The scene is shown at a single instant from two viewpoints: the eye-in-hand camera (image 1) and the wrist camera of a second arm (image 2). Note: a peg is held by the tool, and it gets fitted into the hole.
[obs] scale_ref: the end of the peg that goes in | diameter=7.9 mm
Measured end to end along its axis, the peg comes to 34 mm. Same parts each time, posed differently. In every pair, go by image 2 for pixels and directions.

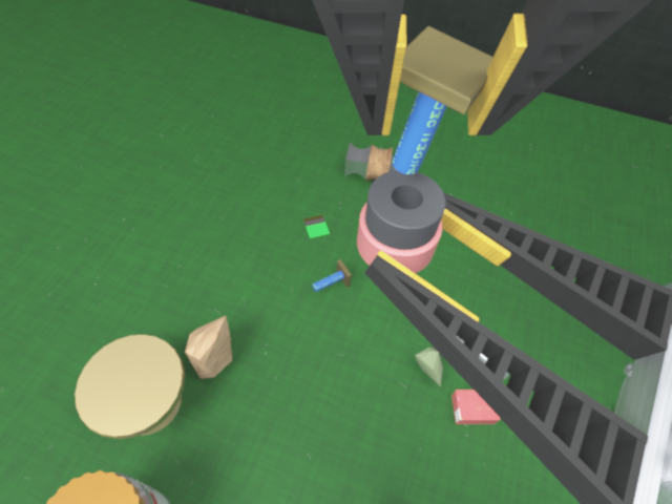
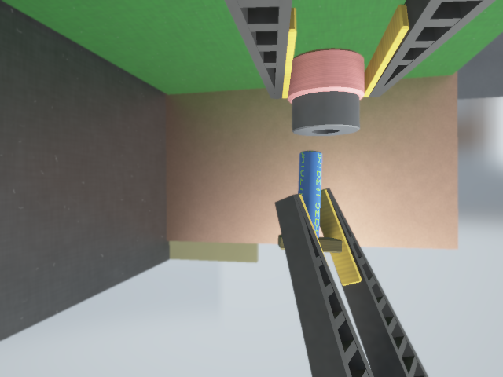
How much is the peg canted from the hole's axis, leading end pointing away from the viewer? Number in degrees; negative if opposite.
+7
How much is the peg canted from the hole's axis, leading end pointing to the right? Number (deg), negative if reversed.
+2
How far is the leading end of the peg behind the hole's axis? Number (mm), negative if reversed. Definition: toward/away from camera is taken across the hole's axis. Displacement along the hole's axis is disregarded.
+3.4
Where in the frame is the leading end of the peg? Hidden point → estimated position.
(310, 152)
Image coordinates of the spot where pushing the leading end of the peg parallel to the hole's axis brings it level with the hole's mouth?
(310, 133)
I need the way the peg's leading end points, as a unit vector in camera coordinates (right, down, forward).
[0.06, -0.99, 0.11]

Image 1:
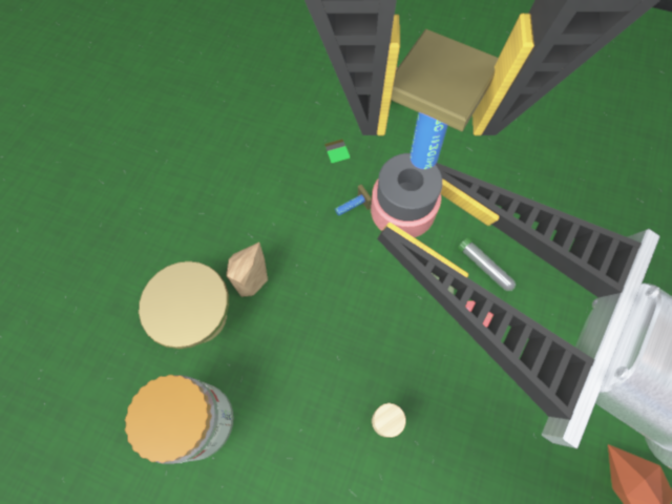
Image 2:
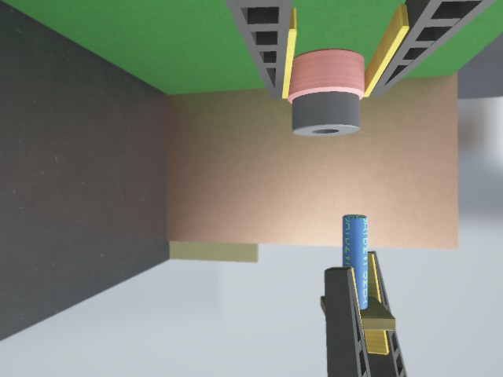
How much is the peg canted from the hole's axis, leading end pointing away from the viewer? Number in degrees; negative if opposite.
-1
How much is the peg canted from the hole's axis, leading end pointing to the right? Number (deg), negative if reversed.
0
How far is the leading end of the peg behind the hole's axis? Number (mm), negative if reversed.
-2.7
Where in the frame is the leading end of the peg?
(354, 215)
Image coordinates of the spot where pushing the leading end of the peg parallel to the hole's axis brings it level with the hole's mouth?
(354, 128)
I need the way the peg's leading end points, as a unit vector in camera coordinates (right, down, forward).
[-0.01, -1.00, -0.02]

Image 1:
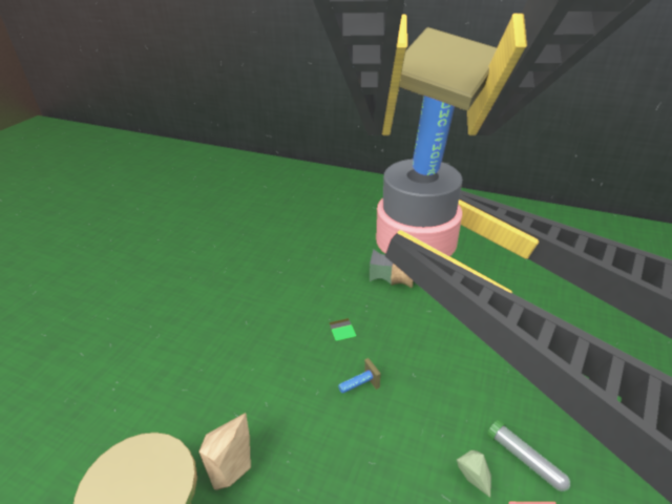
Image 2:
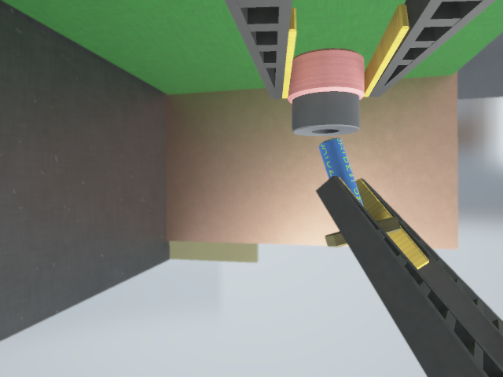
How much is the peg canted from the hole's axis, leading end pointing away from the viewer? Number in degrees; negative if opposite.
+8
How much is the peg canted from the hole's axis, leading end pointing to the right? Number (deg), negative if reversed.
-17
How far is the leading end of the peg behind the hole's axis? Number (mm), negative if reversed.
-0.9
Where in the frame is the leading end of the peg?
(329, 141)
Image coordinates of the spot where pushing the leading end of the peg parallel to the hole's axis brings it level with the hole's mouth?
(329, 130)
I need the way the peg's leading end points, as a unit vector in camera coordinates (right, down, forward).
[-0.26, -0.95, 0.19]
